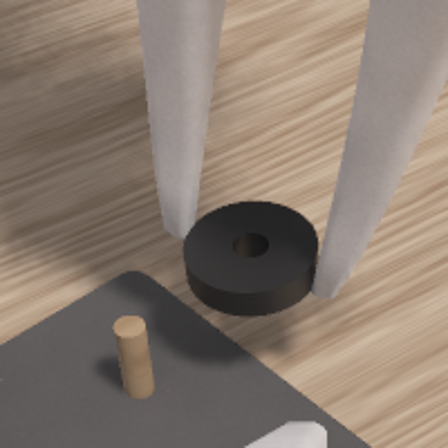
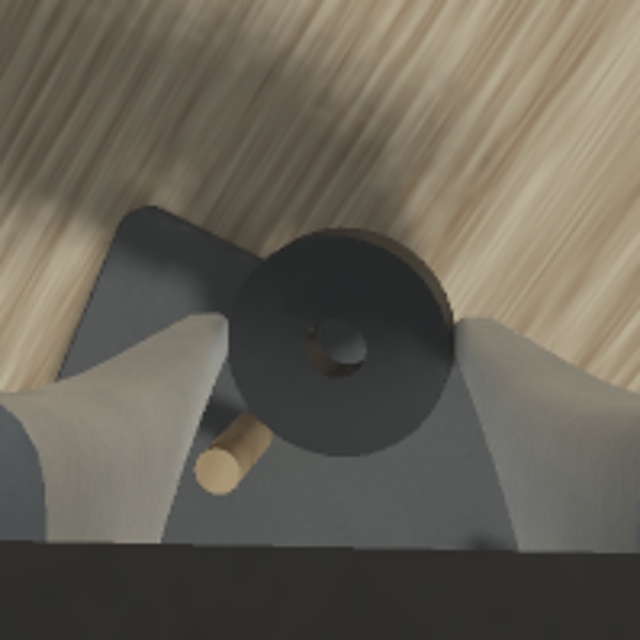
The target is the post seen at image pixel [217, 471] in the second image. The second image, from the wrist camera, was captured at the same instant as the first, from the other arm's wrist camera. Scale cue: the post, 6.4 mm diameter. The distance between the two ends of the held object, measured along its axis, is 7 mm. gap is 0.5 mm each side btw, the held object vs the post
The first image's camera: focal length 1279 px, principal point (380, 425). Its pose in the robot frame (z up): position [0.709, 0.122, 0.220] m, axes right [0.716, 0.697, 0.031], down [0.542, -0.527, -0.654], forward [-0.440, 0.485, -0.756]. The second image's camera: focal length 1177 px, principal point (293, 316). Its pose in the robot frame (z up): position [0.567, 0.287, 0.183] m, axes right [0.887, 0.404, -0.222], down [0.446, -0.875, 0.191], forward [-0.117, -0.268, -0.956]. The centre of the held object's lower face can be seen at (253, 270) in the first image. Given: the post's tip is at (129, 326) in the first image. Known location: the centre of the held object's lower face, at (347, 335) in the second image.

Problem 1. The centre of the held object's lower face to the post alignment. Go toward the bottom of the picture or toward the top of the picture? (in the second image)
Down

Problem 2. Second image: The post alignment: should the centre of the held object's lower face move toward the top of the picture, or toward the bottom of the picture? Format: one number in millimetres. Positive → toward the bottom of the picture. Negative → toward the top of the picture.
20.7

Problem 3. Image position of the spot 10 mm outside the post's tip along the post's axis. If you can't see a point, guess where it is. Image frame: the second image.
(195, 496)

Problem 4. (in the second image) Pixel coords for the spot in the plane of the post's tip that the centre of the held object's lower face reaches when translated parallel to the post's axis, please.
(352, 328)

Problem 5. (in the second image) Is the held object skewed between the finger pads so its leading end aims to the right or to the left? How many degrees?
Right, 12 degrees

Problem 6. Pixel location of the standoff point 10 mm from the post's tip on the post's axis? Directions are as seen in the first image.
(123, 289)

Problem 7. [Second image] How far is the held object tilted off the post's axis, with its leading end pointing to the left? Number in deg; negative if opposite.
-1

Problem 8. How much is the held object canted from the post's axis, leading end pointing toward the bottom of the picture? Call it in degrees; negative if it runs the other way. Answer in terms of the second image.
-2

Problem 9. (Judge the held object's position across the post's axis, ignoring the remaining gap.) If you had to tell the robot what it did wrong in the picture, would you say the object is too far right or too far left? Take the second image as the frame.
I'd say it's too far right.

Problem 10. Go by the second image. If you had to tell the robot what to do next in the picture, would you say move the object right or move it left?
I'd say move it left.

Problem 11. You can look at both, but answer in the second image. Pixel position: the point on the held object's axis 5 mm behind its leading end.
(338, 344)

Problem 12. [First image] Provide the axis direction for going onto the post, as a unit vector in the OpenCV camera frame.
[-0.03, 0.65, 0.76]

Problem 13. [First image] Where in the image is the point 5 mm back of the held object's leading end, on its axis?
(251, 252)

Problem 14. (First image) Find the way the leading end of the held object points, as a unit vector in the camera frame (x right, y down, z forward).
[0.00, 0.64, 0.77]

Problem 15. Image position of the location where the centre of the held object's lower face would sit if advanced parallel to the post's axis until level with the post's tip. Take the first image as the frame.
(254, 284)
